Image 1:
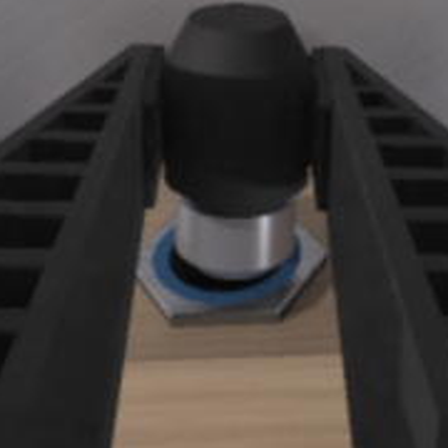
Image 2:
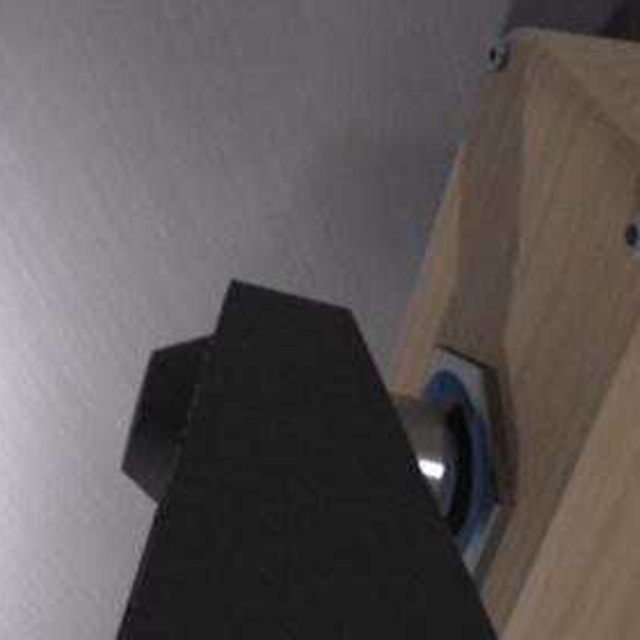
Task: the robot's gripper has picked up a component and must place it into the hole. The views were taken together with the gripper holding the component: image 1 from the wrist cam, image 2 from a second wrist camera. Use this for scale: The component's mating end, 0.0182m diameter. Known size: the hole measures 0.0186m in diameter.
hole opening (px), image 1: (226, 254)
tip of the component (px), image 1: (234, 257)
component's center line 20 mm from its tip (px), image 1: (236, 137)
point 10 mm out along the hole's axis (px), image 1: (221, 202)
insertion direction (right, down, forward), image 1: [0.08, 0.85, 0.51]
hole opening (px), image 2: (444, 464)
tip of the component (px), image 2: (437, 479)
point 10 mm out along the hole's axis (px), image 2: (370, 461)
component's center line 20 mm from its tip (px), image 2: (283, 443)
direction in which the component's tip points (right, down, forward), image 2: [0.96, 0.26, 0.12]
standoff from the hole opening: 2.6 mm
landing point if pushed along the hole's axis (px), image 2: (457, 480)
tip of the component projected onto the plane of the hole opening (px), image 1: (236, 271)
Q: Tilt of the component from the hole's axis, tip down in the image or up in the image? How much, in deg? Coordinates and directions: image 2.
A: 11° down
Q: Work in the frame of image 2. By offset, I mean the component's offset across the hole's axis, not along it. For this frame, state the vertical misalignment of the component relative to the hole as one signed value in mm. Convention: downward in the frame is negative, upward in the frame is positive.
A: -1.9 mm
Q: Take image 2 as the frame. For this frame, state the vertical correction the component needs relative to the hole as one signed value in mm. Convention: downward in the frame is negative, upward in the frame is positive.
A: +1.9 mm
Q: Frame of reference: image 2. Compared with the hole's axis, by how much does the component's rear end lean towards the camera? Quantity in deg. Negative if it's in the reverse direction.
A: -4
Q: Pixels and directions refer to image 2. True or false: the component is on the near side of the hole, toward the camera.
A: True
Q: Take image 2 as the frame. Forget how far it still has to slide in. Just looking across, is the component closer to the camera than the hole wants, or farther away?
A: closer
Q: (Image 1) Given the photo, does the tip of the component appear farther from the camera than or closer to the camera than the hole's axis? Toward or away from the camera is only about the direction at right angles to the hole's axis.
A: closer
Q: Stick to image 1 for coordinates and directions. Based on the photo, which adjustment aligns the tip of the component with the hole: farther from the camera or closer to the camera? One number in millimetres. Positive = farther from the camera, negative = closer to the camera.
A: 4.3
